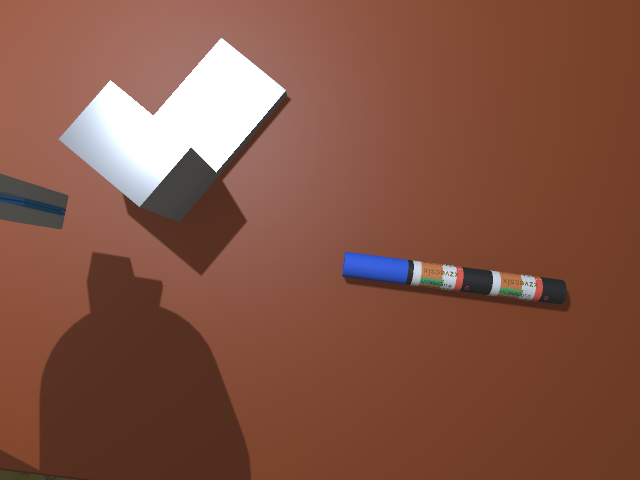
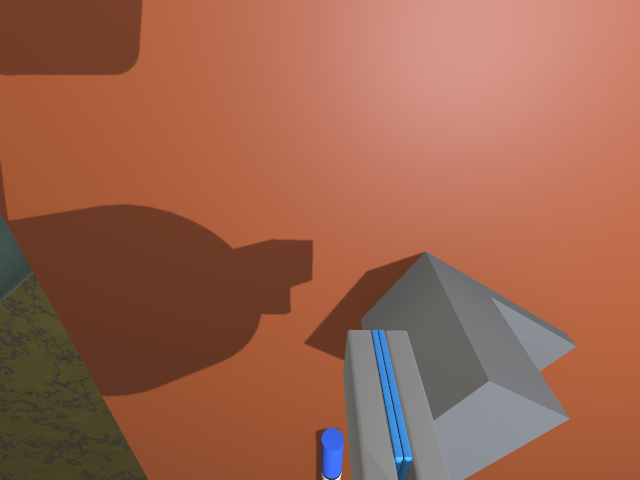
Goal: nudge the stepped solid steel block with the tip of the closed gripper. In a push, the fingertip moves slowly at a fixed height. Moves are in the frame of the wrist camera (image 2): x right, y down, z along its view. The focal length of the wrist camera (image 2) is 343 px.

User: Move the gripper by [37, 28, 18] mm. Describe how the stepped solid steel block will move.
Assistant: It slides along with almost no turn.

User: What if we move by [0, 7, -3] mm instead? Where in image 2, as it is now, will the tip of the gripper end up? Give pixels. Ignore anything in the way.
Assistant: [375, 379]

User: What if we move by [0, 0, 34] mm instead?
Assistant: [361, 327]
